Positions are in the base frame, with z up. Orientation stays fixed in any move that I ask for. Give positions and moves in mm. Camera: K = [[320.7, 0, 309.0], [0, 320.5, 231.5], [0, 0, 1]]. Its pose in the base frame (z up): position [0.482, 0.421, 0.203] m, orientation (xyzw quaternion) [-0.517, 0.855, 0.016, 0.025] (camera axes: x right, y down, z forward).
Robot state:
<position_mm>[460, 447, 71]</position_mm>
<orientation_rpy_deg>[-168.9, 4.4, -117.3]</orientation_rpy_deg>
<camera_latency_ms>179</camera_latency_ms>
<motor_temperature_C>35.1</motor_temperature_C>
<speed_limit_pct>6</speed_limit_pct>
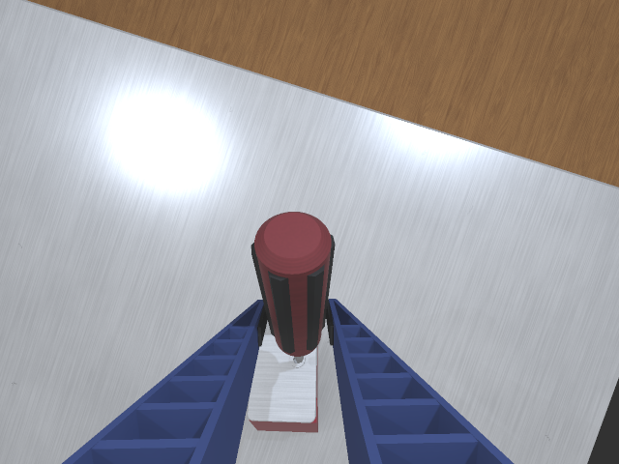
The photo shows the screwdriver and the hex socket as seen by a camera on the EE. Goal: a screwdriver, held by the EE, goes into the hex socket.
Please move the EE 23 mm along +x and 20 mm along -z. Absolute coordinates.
[483, 447, 51]

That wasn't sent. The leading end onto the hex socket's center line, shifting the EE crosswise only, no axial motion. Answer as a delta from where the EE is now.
[1, 2, 0]
